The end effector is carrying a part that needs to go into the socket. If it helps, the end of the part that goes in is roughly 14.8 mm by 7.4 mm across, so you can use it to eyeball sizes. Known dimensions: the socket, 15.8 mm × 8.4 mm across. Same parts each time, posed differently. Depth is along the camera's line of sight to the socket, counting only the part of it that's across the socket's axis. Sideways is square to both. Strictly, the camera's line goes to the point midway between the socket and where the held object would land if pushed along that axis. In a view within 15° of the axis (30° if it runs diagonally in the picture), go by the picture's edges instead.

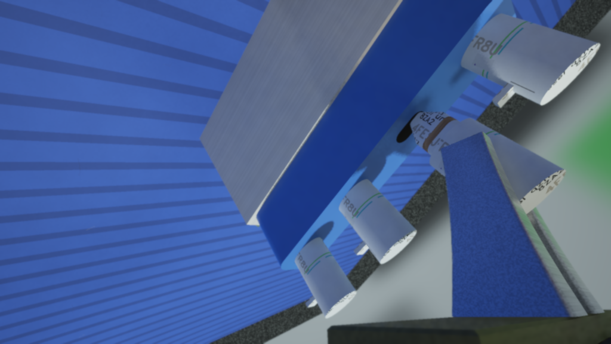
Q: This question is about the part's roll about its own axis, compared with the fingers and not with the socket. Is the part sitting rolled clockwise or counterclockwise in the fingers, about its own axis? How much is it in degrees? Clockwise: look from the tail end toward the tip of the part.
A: 0°
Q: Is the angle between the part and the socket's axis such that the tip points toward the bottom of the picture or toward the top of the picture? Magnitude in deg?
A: Down, 1°
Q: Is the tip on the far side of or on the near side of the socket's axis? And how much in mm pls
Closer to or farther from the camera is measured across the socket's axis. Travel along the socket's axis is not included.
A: Near side, 3.2 mm
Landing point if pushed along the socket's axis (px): [413, 117]

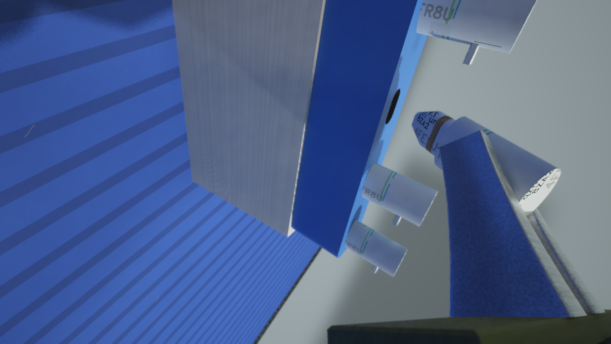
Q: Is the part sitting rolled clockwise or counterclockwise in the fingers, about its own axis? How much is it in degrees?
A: Counterclockwise, 29°
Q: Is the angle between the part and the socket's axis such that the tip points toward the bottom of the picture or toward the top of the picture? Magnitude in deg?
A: Up, 11°
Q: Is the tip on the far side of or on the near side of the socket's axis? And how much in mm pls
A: Near side, 2.4 mm
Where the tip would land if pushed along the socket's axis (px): [390, 109]

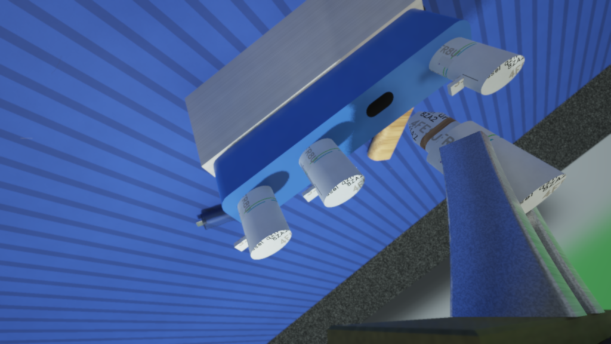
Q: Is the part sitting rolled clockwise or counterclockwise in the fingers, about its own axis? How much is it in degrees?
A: Clockwise, 22°
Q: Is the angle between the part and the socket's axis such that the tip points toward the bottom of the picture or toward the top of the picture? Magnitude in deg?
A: 0°
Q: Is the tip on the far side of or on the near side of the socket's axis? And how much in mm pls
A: Near side, 6.9 mm
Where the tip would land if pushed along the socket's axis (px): [376, 92]

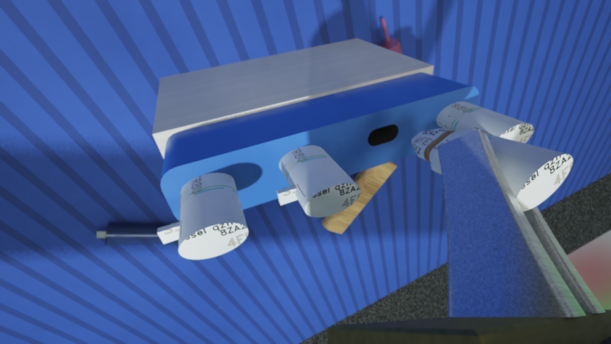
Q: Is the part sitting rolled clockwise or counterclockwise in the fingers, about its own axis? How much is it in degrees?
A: Clockwise, 27°
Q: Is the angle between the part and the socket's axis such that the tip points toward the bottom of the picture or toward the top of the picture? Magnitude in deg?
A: Down, 7°
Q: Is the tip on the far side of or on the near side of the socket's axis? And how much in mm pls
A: Far side, 5.8 mm
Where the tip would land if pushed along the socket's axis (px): [399, 128]

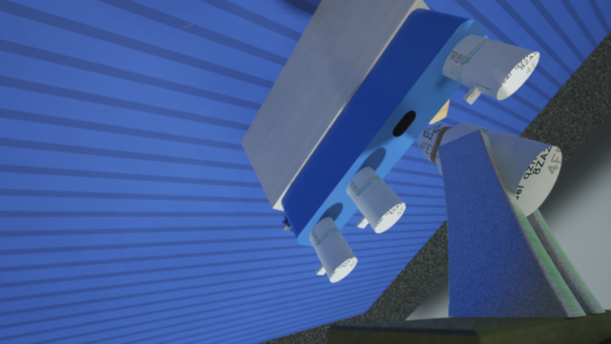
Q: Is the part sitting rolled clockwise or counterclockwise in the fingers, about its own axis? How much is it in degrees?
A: Counterclockwise, 18°
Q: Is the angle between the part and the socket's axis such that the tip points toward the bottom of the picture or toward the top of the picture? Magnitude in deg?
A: Down, 9°
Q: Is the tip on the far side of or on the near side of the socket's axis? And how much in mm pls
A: Near side, 15.2 mm
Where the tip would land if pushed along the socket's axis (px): [387, 111]

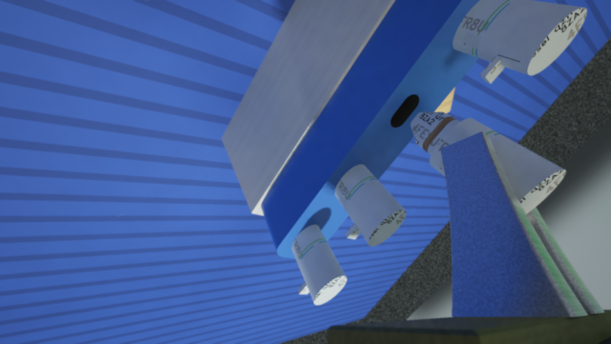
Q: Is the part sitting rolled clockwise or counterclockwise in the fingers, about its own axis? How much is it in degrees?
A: 0°
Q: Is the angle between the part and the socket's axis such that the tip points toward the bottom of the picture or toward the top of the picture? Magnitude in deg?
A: 0°
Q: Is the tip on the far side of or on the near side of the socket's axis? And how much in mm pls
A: 0.0 mm
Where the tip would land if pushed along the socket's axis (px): [404, 111]

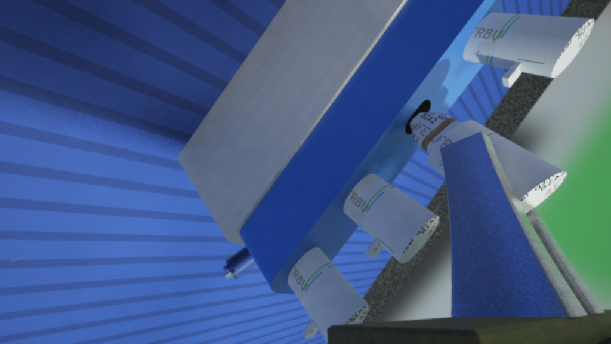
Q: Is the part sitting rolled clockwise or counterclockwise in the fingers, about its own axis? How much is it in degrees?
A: Clockwise, 13°
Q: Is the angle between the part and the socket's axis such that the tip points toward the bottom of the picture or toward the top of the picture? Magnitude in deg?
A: Up, 9°
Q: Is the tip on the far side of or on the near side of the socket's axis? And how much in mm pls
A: Near side, 1.6 mm
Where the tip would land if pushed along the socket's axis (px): [414, 118]

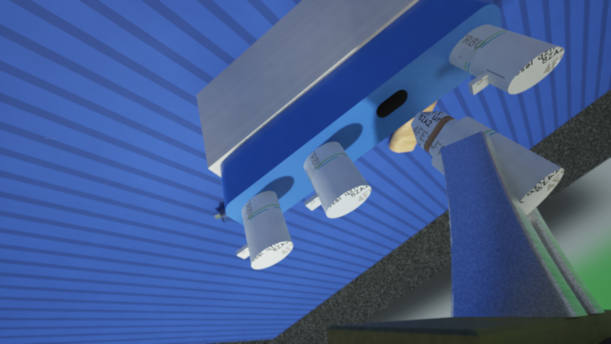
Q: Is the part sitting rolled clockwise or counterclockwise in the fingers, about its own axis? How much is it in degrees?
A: Counterclockwise, 13°
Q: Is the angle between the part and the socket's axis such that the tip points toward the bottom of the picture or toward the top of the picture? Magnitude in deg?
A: Down, 4°
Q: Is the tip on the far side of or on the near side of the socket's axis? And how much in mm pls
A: Far side, 0.6 mm
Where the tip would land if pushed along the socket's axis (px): [395, 101]
